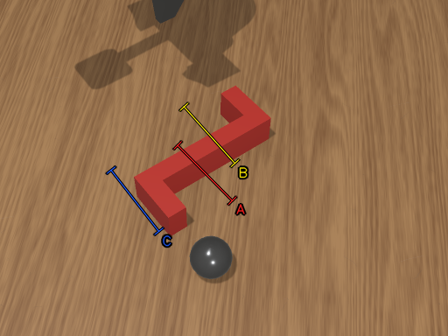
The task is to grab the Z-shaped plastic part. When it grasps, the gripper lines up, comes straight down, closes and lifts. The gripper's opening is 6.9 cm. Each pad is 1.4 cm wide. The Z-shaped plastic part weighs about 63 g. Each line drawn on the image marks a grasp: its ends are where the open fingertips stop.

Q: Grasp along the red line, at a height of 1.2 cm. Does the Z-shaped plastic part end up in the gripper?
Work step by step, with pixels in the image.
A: Open fingertips: [177, 145] and [232, 200]
Way in: clear.
The fingers overlap it by 1.3 cm from their tips.
Width at the pads: 1.5 cm
Once gripped, the pads press on it head-on.
Weight: about 63 g
Center of mass: [204, 156], 1.0 cm horizontally from the middle of where it's gripped
The pads can hold that.
Answer: Yes.
